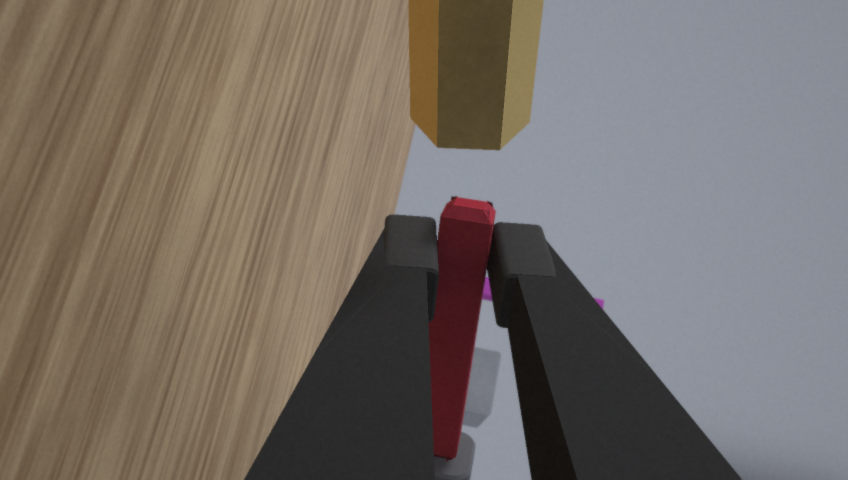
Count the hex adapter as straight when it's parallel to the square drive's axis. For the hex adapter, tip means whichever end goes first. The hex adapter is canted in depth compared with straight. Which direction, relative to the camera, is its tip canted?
Away from the camera
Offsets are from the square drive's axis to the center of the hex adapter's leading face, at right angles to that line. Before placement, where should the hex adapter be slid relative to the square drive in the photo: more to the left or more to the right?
It should be slid more to the right.
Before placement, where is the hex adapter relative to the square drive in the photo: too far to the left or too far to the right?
It's too far to the left.
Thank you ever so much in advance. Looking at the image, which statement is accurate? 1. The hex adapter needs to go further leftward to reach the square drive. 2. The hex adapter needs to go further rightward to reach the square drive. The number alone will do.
2
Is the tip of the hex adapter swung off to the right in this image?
Yes.
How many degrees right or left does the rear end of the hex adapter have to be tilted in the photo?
4.2° right.
